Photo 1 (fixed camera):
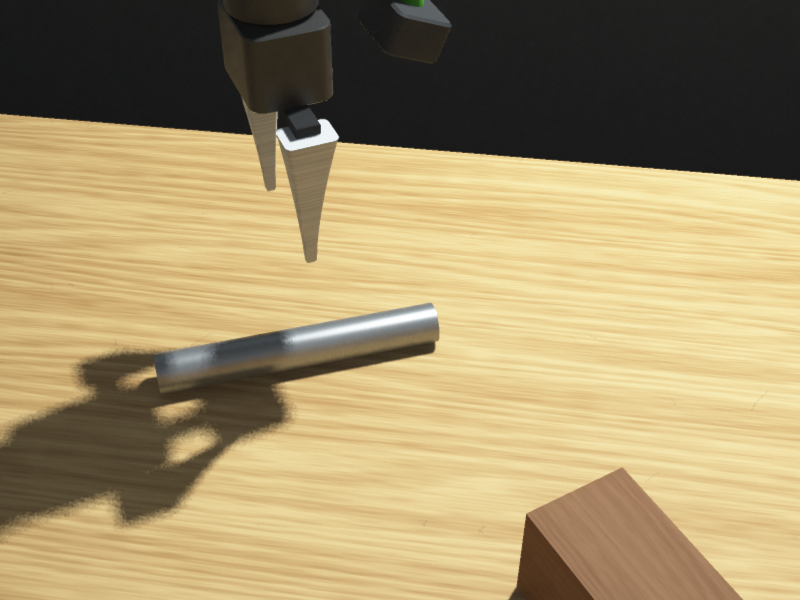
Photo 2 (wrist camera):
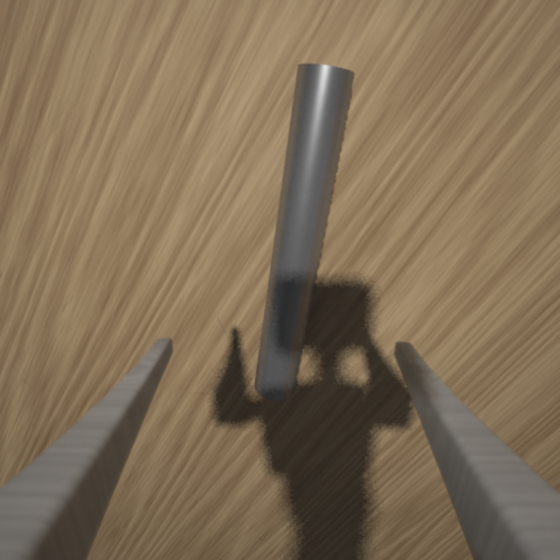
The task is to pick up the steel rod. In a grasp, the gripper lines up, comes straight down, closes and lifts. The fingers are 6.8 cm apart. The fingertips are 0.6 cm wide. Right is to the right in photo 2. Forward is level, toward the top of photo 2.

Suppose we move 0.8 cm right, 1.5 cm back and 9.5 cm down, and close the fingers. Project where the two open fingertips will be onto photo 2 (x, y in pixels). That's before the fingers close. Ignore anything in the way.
[237, 274] and [360, 276]

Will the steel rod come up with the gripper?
Yes.

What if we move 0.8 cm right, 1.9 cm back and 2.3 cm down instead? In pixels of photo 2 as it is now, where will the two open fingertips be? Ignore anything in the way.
[214, 352] and [392, 355]

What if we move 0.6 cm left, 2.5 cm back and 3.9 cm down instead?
[190, 343] and [349, 345]
